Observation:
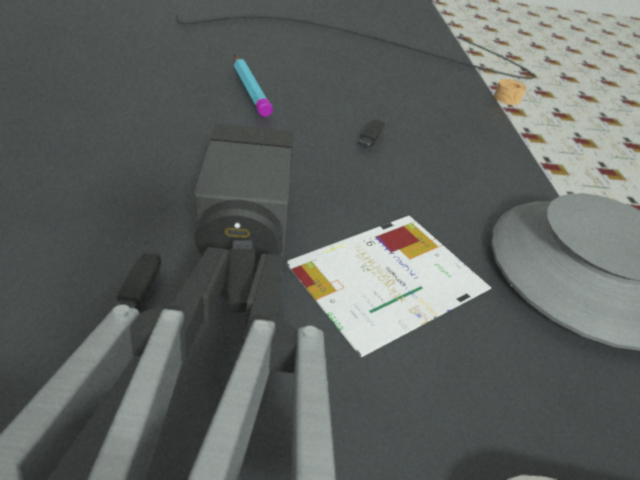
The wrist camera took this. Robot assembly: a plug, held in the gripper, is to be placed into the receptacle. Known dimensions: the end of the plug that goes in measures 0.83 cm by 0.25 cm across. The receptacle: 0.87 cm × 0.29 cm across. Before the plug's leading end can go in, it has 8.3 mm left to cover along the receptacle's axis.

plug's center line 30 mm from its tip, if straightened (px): x=233, y=296
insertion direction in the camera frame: [-0.01, -0.67, 0.74]
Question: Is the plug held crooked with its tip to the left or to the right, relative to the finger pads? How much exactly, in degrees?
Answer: left, 9°
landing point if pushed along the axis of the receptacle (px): x=244, y=229
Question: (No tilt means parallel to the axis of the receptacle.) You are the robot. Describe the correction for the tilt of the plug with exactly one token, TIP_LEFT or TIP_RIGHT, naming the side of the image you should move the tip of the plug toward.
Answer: TIP_RIGHT
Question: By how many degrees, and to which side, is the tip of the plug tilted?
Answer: 5° to the left
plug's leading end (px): x=242, y=242
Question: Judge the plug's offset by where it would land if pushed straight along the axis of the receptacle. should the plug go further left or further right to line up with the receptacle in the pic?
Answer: further left
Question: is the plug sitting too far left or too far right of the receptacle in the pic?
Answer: too far right
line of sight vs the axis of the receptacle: 42°
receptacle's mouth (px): x=237, y=232
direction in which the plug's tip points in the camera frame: [-0.09, -0.71, 0.70]
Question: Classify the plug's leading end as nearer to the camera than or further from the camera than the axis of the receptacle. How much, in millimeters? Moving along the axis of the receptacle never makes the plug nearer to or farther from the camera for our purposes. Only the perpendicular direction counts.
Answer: nearer, 2.8 mm
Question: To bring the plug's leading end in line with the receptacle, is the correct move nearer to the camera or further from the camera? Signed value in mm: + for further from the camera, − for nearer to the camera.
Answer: 2.8
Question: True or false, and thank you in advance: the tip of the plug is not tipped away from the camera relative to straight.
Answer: True
